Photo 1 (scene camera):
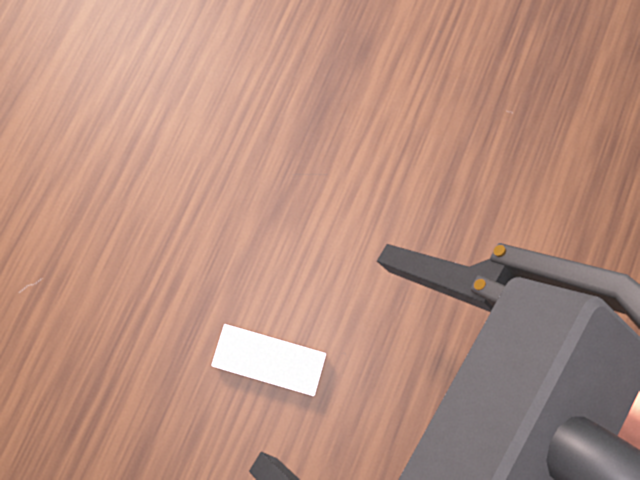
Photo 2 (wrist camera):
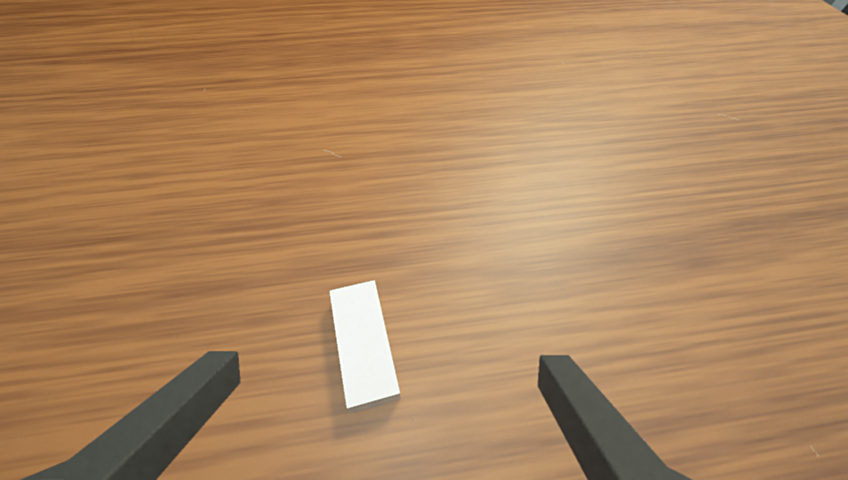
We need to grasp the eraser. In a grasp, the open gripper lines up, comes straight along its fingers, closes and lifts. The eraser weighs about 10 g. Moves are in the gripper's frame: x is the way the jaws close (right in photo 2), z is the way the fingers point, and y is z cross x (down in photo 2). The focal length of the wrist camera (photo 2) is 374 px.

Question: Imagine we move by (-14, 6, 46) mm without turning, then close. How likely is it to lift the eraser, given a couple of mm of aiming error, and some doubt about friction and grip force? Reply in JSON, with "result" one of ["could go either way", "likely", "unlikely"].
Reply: {"result": "likely"}
